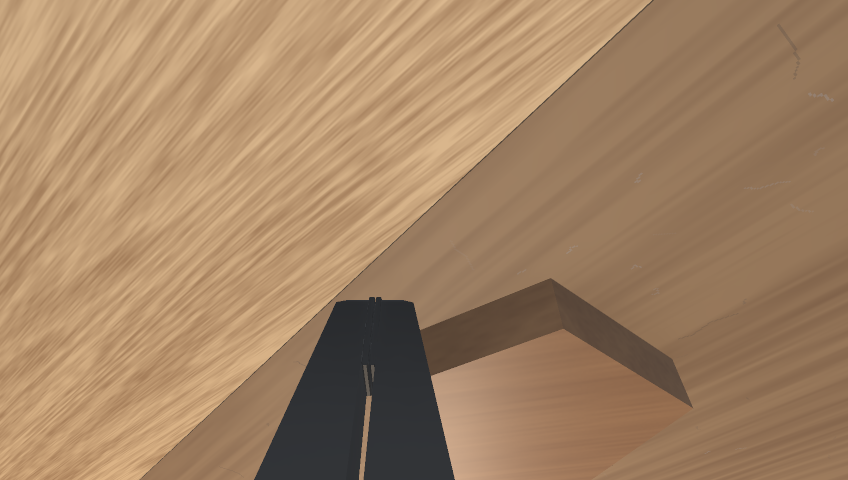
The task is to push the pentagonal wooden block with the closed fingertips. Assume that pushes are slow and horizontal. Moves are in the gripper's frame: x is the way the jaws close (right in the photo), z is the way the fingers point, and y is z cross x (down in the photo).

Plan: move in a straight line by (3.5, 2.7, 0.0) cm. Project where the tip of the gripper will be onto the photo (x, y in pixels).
(528, 387)

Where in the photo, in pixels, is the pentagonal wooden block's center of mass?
(521, 403)

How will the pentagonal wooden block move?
It slides, and turns clockwise by about 20° (seen from above).

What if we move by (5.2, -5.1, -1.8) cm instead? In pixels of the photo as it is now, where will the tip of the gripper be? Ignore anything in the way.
(794, 148)

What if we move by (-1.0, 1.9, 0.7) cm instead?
(341, 342)

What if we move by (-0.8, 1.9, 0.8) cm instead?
(350, 339)
